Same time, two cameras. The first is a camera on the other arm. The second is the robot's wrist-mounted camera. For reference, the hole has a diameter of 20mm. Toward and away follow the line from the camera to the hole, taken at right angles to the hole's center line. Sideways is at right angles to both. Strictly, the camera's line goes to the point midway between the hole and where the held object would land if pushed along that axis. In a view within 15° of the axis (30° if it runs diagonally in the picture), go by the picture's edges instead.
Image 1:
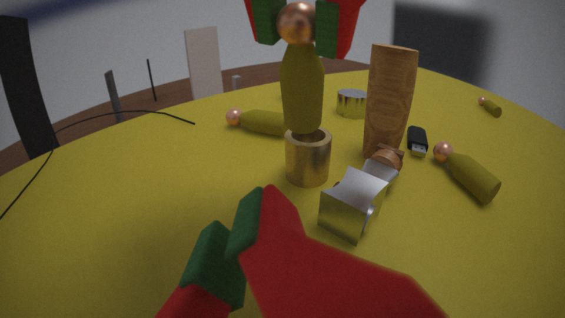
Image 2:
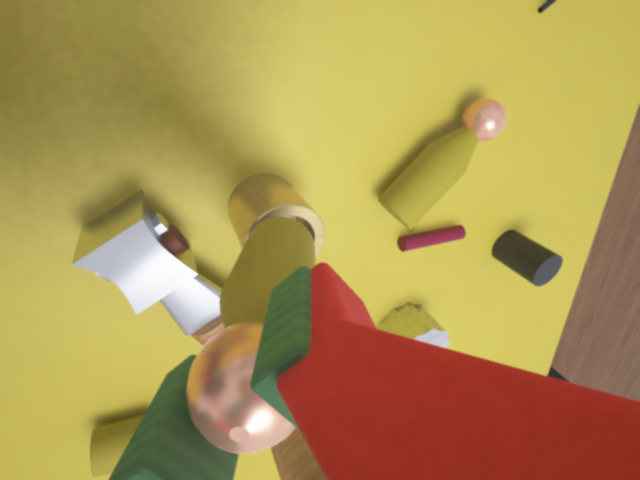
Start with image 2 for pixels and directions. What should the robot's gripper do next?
Swing the grasped pawn's rear end 14° right and 20° away from the camera, pivoting on its leading end. Move the grasped pawn 2 mm right and 8 mm away from the camera. Then slide it straight in.
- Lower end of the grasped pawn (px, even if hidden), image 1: (302, 120)
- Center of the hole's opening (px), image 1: (308, 134)
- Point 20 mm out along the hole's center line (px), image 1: (309, 101)
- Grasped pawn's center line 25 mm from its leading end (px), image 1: (302, 82)
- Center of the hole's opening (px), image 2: (286, 243)
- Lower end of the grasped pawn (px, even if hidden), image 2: (281, 248)
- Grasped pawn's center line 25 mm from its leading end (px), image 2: (271, 290)
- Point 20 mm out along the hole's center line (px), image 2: (309, 277)
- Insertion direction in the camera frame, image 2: [-0.39, -0.48, 0.78]
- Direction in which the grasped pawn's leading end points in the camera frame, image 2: [-0.02, -0.34, 0.94]
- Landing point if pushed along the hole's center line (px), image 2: (269, 229)
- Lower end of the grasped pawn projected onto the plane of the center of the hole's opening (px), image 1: (302, 140)
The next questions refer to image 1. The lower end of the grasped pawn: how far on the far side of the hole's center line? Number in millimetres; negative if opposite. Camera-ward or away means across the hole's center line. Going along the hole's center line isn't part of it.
-8
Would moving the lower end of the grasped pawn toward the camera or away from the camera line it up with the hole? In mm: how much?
8 mm away
